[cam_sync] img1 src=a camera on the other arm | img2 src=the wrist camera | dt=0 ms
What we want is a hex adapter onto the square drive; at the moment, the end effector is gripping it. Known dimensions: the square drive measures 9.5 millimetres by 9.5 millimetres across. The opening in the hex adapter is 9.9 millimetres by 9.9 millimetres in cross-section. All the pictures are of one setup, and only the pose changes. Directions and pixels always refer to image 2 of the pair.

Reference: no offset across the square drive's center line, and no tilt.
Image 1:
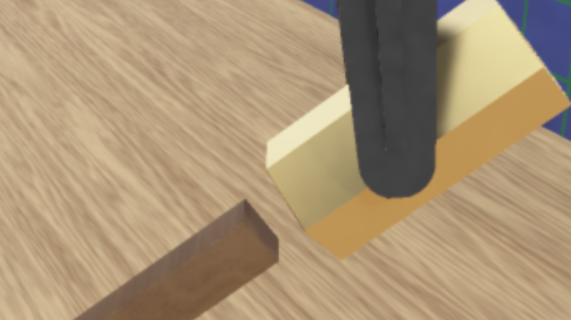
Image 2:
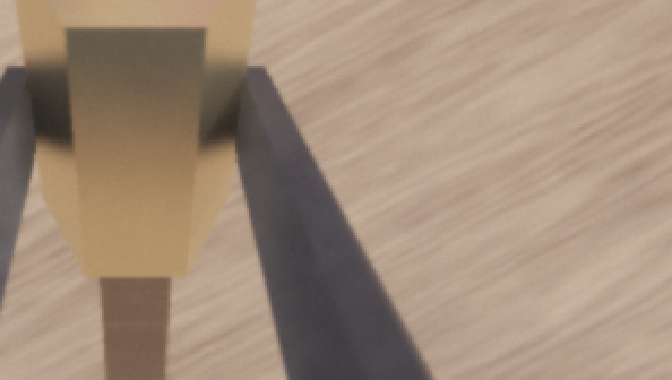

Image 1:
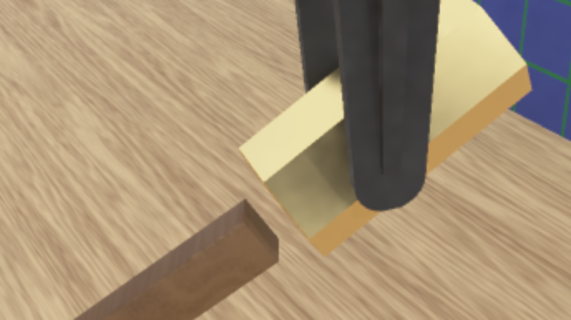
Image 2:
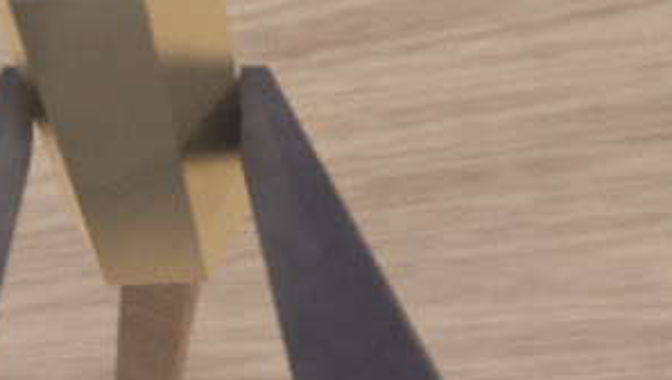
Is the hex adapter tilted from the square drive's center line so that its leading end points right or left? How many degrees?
right, 13 degrees
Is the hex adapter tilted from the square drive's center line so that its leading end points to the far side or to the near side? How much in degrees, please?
near side, 4 degrees
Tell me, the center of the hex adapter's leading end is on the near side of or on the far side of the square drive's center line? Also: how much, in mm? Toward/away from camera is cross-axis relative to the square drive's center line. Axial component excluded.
near side, 1 mm
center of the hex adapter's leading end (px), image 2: [160, 206]
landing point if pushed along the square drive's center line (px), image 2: [157, 227]

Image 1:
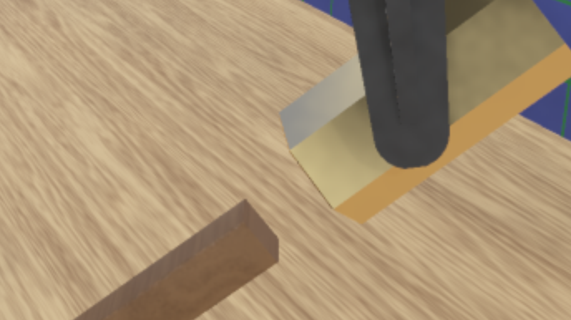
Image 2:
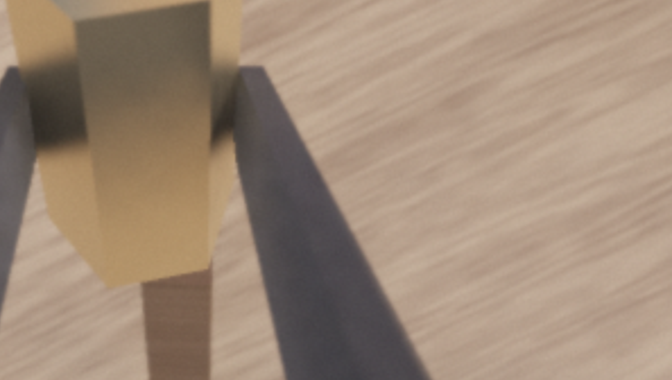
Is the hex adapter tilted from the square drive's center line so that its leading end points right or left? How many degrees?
0 degrees
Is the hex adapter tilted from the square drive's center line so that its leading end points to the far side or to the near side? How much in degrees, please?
far side, 1 degree
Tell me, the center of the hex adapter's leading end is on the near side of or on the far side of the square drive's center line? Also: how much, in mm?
near side, 1 mm
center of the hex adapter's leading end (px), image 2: [142, 201]
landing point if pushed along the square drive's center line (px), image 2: [146, 258]
